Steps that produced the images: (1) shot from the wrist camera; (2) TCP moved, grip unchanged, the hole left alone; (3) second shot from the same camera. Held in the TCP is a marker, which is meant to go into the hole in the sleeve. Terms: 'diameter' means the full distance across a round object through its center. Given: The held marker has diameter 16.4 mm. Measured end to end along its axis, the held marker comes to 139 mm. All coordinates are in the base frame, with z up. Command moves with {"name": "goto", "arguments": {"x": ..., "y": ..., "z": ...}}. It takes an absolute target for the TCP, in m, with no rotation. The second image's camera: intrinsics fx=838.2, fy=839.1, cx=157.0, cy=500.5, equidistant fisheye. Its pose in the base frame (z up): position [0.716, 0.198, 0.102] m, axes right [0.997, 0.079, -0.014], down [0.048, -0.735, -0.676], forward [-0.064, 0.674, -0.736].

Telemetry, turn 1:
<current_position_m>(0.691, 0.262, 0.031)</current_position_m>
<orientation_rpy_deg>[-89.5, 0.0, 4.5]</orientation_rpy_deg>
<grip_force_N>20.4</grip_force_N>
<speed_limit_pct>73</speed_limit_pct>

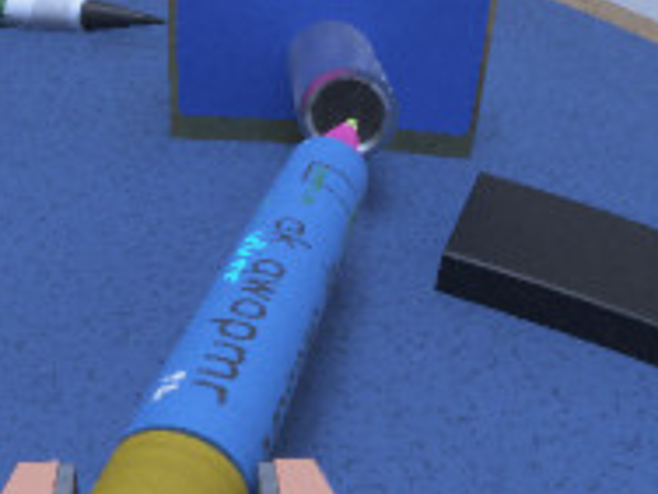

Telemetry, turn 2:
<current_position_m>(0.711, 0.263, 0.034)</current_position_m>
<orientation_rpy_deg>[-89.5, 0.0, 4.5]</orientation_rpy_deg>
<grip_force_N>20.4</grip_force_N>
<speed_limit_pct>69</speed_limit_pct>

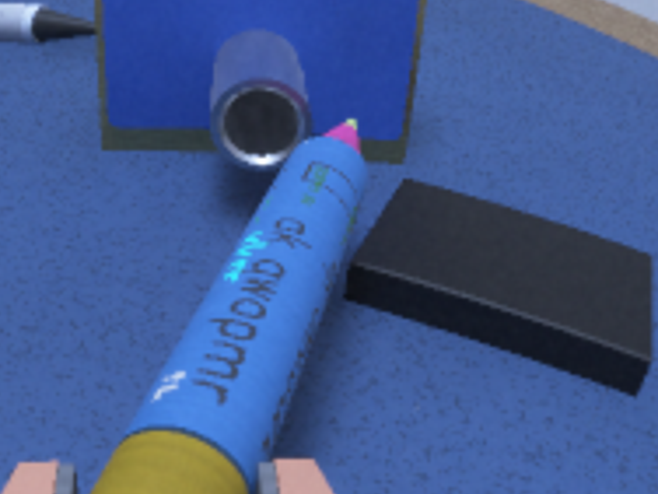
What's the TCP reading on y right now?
0.263 m
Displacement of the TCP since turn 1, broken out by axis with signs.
(0.020, 0.001, 0.003)
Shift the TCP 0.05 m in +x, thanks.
{"name": "goto", "arguments": {"x": 0.761, "y": 0.263, "z": 0.034}}
